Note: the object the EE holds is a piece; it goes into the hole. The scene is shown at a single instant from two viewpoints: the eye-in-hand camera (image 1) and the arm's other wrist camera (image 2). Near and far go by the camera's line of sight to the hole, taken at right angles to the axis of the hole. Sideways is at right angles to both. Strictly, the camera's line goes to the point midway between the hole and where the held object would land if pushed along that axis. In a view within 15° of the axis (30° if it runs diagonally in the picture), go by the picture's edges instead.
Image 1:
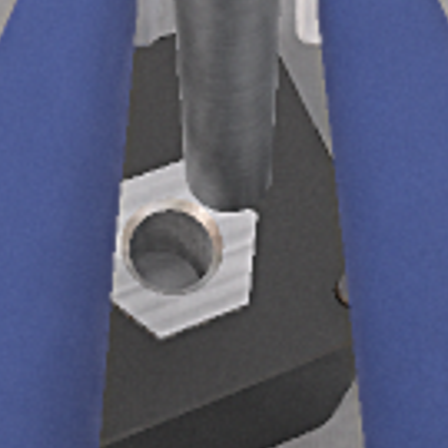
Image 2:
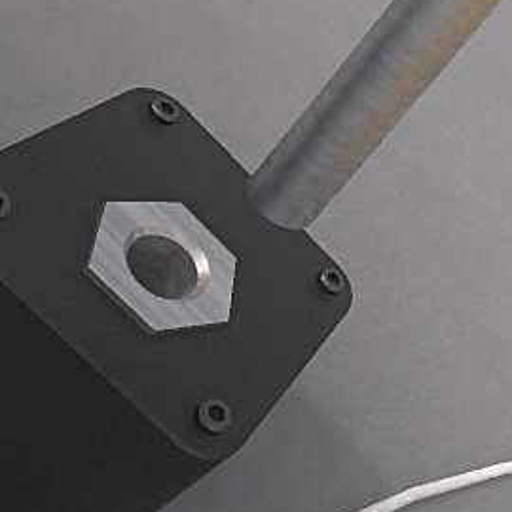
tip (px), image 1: [228, 171]
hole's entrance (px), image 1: [172, 245]
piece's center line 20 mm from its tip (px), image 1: [227, 88]
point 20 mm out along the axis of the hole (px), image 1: [191, 172]
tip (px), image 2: [281, 200]
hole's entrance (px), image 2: [168, 262]
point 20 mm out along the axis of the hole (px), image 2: [263, 178]
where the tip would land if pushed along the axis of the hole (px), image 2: [180, 287]
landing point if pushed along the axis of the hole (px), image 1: [205, 248]
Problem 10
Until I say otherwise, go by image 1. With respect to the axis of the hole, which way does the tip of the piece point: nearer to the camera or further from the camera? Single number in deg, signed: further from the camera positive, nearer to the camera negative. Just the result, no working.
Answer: +4.1
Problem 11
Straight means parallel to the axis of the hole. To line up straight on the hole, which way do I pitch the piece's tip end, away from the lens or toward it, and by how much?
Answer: Toward the lens, 4.1°
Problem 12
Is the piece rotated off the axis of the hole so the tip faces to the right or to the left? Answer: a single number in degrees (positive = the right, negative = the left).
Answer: +6.9
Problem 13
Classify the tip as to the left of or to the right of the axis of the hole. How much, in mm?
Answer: 3.9 mm right
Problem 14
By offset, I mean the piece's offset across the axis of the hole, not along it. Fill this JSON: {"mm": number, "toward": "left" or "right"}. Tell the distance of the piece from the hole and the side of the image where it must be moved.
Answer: {"mm": 3.9, "toward": "left"}
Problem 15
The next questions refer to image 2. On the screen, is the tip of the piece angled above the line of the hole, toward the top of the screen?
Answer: No
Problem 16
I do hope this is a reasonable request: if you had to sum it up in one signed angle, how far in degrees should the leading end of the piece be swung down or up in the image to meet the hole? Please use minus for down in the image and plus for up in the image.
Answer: +7.9°
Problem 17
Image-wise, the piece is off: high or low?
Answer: Low
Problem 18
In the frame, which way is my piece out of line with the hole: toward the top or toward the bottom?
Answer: bottom
